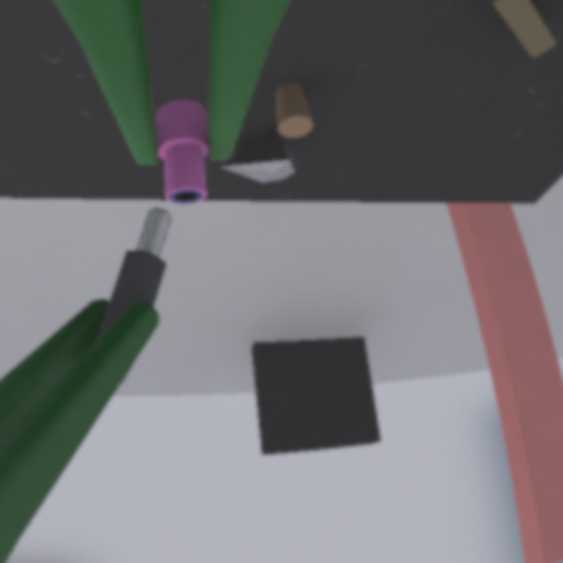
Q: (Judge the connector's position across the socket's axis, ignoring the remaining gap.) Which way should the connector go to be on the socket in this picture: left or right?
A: right
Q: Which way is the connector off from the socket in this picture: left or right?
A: left
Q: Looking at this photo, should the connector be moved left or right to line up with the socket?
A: It should be moved right.
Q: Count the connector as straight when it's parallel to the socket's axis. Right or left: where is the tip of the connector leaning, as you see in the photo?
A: right
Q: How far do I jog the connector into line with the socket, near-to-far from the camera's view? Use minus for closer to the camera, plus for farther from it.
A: +12.7 mm
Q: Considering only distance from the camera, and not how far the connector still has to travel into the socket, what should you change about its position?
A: Move it farther from the camera
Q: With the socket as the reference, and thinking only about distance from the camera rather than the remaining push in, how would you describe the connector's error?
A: Closer to the camera than the target
